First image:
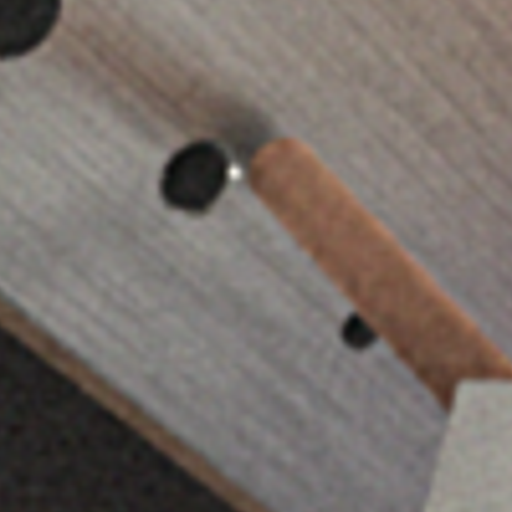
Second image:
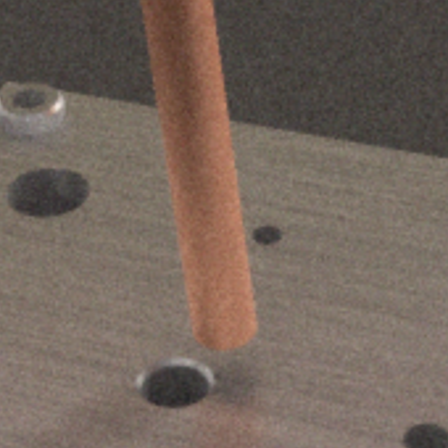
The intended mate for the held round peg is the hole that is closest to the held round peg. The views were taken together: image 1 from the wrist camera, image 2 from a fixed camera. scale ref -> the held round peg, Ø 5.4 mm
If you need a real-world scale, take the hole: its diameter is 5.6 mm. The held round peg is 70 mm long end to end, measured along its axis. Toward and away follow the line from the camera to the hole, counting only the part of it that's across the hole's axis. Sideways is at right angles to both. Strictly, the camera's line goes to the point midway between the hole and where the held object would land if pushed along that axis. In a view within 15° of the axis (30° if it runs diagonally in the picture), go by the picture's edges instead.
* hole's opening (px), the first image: (198, 179)
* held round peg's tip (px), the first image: (281, 170)
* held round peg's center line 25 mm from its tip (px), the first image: (430, 333)
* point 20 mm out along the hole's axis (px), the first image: (330, 292)
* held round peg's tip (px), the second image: (224, 327)
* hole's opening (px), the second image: (175, 382)
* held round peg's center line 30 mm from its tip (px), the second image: (181, 37)
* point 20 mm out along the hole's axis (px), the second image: (157, 183)
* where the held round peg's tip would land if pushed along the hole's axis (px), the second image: (226, 356)
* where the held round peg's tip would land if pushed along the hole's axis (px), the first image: (261, 154)
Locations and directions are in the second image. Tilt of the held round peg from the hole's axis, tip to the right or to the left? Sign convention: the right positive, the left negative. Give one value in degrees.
3
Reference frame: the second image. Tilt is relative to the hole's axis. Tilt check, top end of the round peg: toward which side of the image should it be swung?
Right
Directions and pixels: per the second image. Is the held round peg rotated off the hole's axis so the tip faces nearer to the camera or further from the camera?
further
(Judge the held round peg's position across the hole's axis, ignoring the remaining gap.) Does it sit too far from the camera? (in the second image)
Yes.
